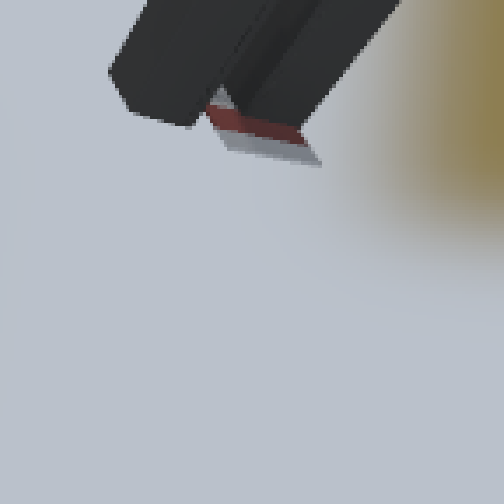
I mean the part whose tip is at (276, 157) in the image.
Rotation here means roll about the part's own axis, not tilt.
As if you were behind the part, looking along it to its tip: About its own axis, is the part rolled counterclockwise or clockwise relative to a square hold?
clockwise
